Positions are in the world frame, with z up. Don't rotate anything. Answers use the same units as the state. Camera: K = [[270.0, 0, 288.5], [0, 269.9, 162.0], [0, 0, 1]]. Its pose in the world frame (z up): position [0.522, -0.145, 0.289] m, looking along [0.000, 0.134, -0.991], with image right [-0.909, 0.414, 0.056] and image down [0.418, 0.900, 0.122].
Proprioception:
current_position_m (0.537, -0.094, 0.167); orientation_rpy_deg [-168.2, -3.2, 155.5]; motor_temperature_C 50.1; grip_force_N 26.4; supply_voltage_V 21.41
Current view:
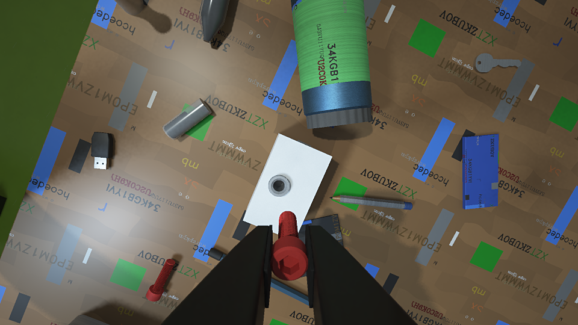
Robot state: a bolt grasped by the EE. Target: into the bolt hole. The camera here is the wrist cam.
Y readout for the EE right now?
-0.094
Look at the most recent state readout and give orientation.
[-168.2, -3.2, 155.5]
